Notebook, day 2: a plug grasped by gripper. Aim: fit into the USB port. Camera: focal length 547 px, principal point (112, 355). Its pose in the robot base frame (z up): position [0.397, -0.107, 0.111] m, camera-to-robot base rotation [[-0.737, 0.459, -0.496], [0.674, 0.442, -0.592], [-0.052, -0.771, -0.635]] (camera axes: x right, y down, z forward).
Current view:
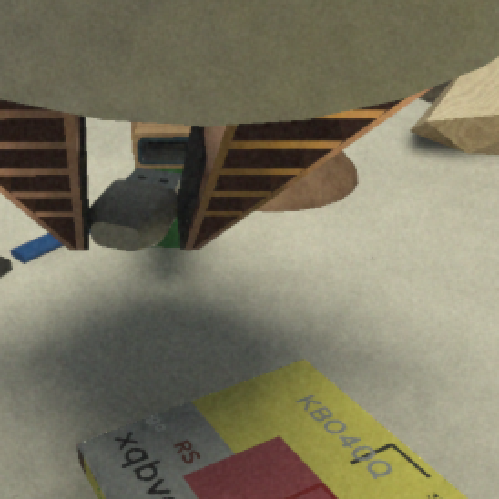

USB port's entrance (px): (165, 151)
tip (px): (159, 179)
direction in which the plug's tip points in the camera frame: [0.35, -0.61, 0.71]
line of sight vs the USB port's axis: 19 degrees
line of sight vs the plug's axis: 27 degrees
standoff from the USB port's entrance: 17.3 mm
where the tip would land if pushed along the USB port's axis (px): (163, 153)
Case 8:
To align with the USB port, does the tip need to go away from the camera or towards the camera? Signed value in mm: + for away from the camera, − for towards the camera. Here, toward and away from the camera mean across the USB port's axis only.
-0.7
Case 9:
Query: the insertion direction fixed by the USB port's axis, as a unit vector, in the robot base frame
[-0.76, -0.65, 0.00]
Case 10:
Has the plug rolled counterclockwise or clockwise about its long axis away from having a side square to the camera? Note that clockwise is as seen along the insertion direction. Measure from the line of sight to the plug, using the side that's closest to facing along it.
counterclockwise
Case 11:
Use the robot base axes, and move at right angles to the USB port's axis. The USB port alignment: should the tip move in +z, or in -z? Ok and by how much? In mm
0.6 mm +z
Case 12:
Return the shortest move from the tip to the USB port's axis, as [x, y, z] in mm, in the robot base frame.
[-0.4, 0.4, 0.6]
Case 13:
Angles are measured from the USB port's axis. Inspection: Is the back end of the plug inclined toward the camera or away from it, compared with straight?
The back end is inclined 2° away from the camera.
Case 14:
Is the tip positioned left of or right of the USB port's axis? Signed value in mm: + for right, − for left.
-0.5
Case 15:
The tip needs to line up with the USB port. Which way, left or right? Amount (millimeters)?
0.5 mm right
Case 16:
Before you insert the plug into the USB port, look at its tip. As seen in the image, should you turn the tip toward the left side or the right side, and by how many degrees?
The left side, 13 degrees
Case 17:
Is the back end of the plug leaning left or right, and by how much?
Left, 13°
